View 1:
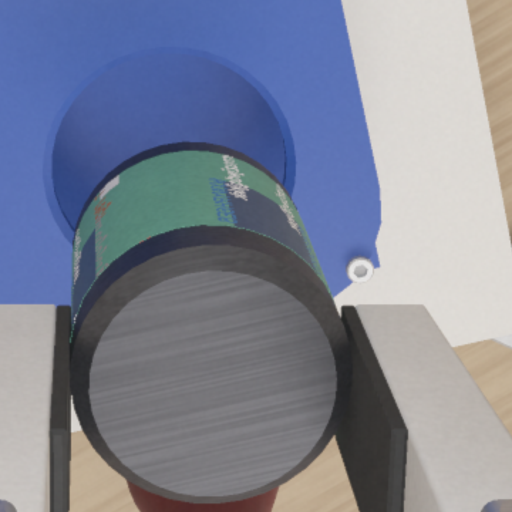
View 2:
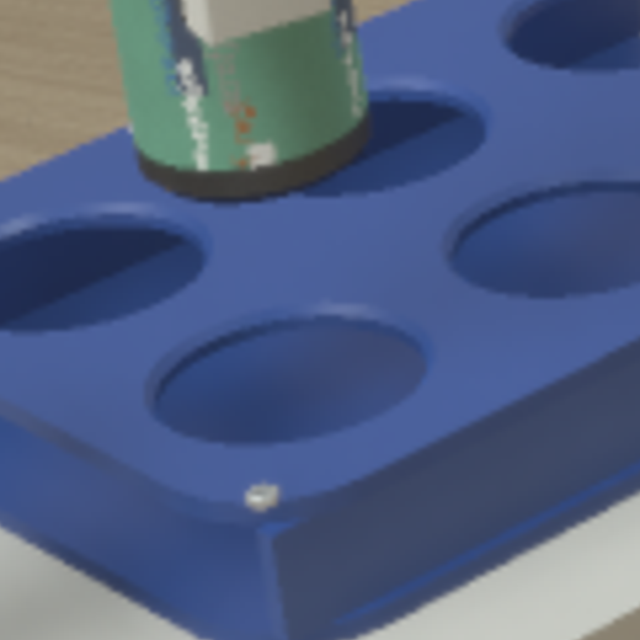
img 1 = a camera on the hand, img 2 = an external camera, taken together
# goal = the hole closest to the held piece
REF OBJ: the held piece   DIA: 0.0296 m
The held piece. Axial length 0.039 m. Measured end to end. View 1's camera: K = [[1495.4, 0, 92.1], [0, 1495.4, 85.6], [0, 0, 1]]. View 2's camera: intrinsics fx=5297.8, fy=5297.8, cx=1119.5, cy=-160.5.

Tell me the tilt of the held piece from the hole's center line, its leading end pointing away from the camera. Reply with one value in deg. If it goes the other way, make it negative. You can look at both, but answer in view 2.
0

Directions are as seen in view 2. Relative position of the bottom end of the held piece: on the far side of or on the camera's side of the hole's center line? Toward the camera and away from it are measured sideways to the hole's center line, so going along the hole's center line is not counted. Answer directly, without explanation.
Camera's side

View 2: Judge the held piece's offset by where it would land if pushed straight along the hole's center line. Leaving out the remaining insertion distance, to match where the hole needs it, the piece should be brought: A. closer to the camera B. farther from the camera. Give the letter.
B

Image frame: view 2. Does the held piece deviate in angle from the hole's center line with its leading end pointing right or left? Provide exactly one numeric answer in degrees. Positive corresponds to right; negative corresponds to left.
0

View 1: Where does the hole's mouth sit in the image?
[169, 170]

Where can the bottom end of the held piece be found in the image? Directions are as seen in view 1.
[187, 246]

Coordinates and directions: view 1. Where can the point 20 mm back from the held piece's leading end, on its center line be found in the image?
[199, 310]

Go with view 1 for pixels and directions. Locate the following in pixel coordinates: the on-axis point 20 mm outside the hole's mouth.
[177, 216]

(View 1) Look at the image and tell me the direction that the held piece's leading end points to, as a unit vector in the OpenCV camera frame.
[-0.01, -0.26, 0.96]

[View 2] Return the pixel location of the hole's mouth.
[289, 372]

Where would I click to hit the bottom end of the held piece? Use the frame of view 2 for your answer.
[257, 157]

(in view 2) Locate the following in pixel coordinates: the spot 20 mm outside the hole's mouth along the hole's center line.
[267, 234]

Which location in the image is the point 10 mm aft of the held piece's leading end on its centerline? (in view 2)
[245, 86]

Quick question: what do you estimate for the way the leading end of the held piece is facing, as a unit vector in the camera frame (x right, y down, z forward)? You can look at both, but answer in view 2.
[0.08, 0.91, 0.40]

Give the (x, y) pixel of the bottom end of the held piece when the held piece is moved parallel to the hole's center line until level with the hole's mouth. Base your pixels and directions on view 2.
[291, 374]

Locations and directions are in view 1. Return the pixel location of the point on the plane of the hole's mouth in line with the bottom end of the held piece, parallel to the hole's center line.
[174, 170]

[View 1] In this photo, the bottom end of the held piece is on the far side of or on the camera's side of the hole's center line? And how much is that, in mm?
0.2 mm to the far side
